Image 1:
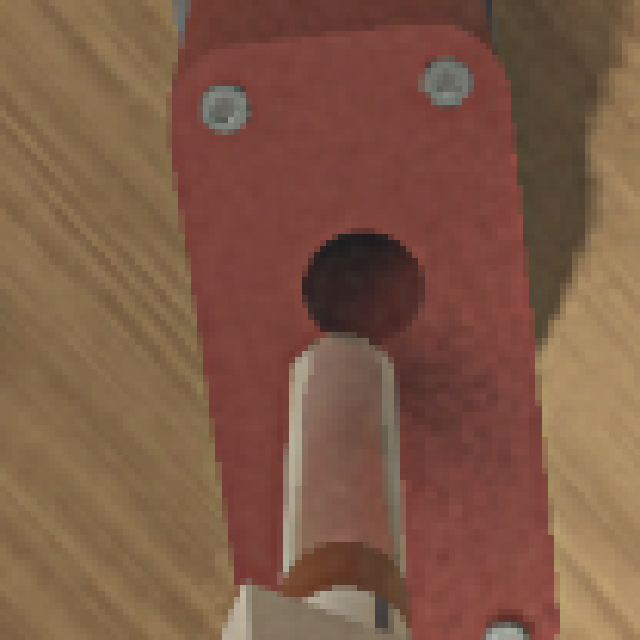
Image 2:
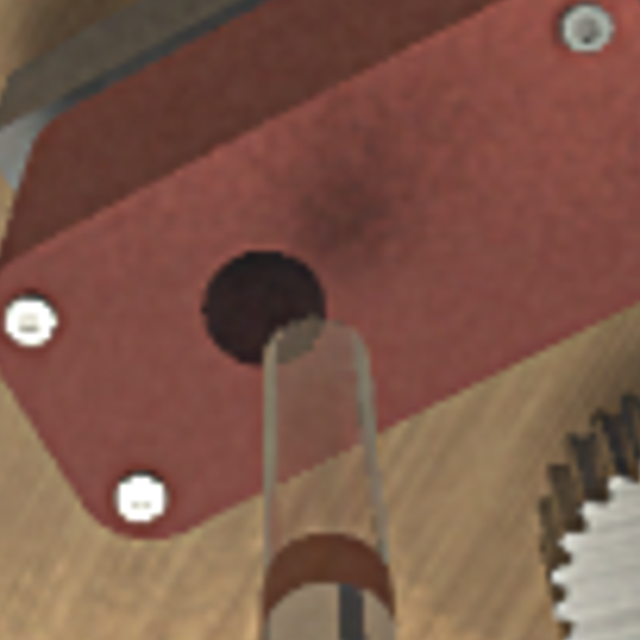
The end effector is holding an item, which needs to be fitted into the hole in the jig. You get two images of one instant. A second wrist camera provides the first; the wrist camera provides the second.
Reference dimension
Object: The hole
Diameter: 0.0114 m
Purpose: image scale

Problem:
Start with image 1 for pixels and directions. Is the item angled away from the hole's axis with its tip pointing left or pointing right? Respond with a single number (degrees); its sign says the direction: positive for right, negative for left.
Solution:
1
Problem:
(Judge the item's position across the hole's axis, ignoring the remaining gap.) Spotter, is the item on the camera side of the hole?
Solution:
No
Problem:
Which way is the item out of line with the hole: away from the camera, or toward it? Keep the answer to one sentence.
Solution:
It is out of line away from the camera.
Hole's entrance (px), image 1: (363,288)
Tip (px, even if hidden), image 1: (343,380)
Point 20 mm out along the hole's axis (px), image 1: (368,361)
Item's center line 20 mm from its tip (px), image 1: (343,465)
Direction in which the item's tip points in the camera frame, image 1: [0.02, -0.48, 0.88]
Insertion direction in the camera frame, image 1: [0.01, -0.48, 0.88]
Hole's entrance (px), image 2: (264,309)
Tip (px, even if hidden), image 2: (316,364)
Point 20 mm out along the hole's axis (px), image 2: (263,385)
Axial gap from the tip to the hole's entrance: 13.8 mm
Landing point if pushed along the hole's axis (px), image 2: (314,313)
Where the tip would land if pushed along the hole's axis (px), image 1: (341,329)
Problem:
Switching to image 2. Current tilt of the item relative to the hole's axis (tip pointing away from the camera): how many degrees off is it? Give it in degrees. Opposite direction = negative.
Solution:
-1
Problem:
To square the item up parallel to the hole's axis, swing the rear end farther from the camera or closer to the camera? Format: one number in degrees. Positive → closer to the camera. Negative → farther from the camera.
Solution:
1
